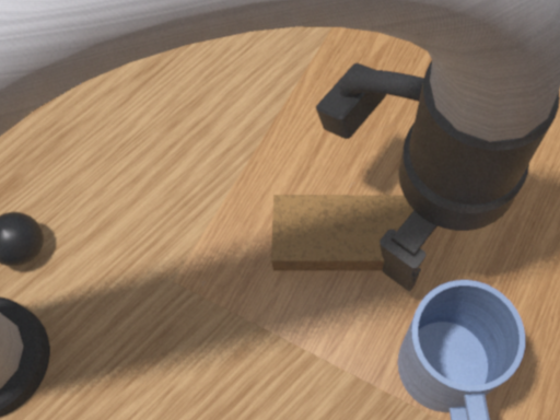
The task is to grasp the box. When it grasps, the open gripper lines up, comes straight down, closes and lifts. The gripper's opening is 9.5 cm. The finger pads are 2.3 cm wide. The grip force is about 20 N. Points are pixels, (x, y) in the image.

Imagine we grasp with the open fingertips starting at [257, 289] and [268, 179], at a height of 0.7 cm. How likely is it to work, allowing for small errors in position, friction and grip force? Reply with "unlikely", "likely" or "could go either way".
could go either way
